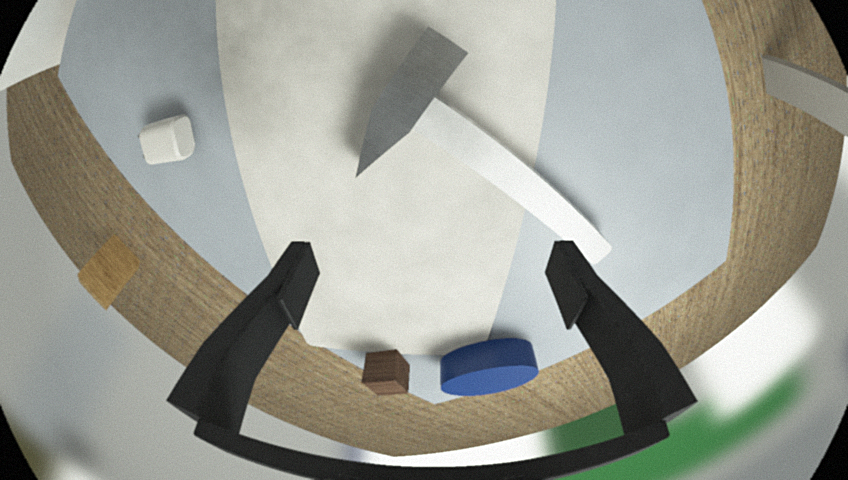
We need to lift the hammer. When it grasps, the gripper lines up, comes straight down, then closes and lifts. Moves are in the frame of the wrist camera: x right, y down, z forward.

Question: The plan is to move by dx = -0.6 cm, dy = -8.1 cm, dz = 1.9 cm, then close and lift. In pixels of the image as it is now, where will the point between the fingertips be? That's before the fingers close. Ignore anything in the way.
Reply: [419, 104]

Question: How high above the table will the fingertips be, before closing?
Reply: 1.2 cm

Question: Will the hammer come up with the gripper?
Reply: Yes
